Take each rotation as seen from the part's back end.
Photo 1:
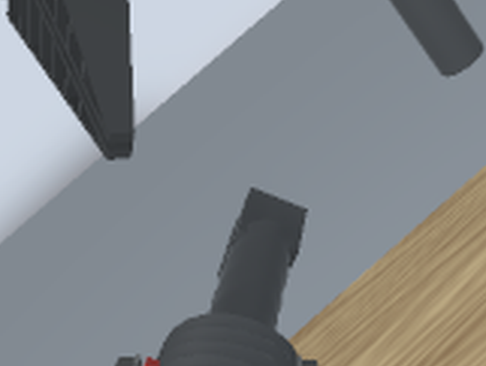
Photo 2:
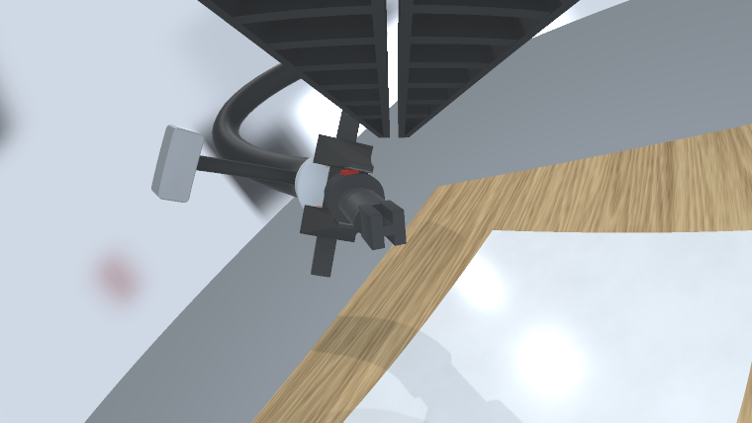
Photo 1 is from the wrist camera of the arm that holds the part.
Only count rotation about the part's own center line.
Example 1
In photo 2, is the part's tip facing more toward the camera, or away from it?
toward
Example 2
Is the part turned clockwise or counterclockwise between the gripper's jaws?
clockwise
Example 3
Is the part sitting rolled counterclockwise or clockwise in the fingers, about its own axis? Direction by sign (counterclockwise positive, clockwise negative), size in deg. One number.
-18.9
